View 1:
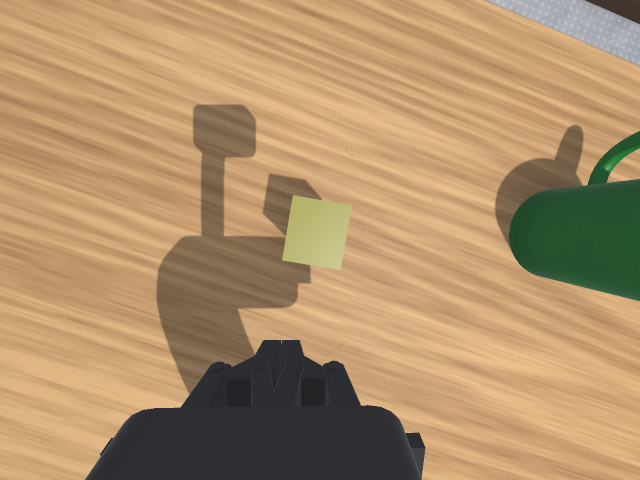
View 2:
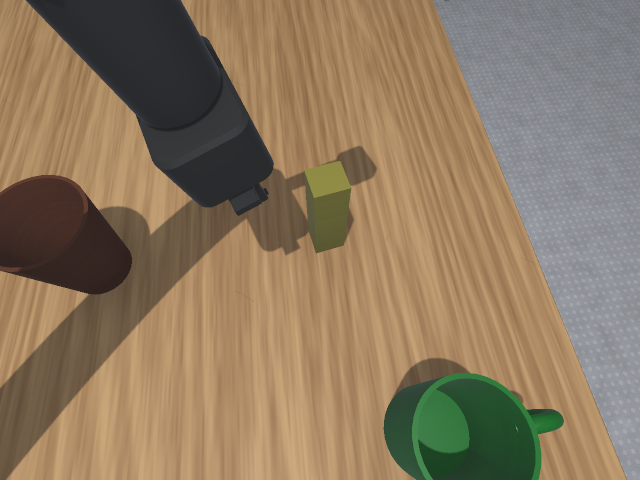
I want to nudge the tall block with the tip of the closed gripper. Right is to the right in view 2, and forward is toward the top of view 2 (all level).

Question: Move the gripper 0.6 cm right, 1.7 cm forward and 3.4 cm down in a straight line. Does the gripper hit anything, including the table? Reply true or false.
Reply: false
